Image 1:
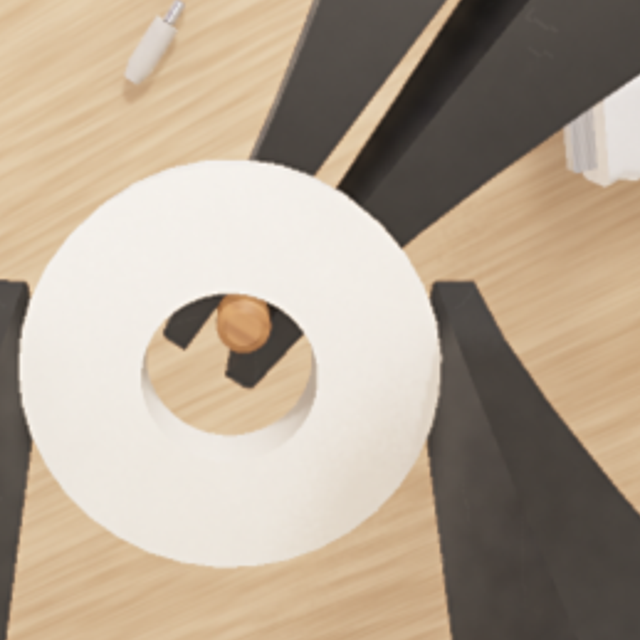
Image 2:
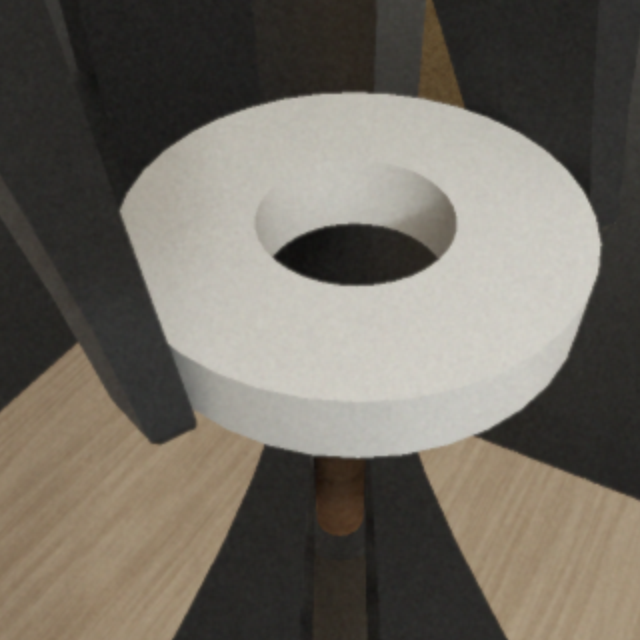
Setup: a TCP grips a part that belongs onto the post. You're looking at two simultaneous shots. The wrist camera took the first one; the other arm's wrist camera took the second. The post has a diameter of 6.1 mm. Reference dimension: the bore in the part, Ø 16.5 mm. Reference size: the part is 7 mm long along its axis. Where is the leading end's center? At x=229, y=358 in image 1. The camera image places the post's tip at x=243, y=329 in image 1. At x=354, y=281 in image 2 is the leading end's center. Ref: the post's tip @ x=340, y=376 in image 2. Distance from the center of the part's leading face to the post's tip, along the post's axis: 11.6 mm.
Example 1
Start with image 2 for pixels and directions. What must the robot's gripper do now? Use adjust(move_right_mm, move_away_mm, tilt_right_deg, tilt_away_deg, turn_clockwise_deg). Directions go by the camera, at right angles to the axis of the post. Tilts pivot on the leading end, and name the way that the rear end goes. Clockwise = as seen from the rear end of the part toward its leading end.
adjust(-1.3, -0.9, 0, 0, 0)
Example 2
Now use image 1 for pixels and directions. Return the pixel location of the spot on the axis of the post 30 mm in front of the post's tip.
x=249, y=424
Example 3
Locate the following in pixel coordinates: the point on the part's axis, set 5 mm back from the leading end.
x=229, y=374
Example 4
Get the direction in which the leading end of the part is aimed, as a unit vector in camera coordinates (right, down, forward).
[0.01, -0.28, 0.96]
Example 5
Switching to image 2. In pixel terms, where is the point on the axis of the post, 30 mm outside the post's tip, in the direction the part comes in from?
x=340, y=77
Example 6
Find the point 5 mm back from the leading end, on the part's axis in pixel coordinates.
x=355, y=234
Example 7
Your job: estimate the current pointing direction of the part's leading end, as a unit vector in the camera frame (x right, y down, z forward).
[0.00, 0.58, 0.81]
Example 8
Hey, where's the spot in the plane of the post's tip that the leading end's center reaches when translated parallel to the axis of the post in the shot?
x=353, y=369
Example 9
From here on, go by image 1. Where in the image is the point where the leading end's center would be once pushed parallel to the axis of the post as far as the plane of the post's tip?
x=229, y=329
